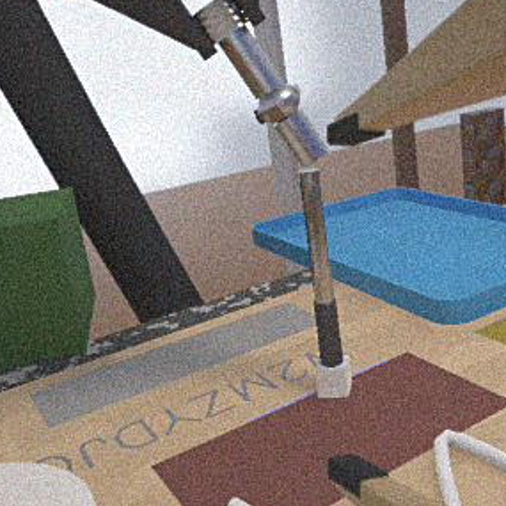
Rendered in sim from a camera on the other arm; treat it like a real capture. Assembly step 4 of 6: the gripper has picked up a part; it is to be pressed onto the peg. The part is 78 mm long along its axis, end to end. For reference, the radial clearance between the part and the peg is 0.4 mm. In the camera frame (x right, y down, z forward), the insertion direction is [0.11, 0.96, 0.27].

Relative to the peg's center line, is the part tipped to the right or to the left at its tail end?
Left

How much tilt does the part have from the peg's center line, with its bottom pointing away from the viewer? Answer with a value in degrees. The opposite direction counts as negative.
+3

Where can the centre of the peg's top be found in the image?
(308, 170)

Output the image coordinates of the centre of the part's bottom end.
(315, 157)

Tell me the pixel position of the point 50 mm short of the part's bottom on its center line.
(249, 60)

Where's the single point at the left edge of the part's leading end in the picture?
(302, 166)

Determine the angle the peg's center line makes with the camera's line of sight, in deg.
79°

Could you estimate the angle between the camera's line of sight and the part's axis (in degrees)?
79°

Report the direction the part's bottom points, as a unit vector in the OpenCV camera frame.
[0.55, 0.79, 0.29]

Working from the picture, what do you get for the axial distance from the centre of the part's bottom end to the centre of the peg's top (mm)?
4.4 mm

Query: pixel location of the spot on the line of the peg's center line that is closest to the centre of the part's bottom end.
(307, 160)

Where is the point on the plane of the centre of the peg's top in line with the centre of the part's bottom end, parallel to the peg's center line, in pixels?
(316, 167)
